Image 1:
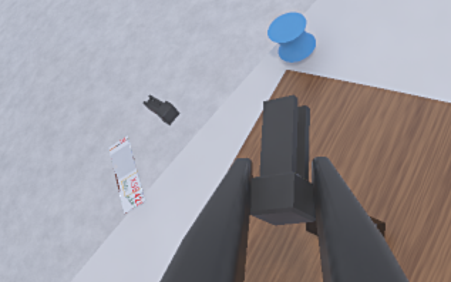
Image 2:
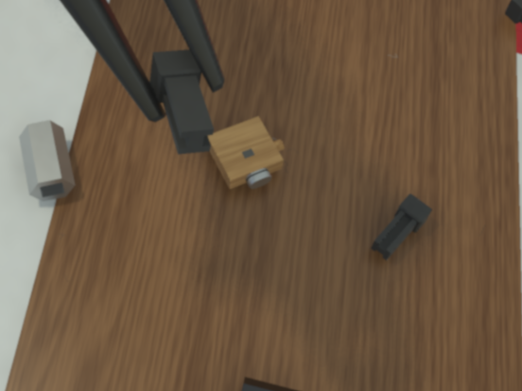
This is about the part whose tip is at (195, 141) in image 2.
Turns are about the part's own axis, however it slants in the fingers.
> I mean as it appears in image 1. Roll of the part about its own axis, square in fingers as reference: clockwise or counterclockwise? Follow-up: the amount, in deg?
29 degrees counterclockwise
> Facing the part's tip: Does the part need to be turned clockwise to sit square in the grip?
no
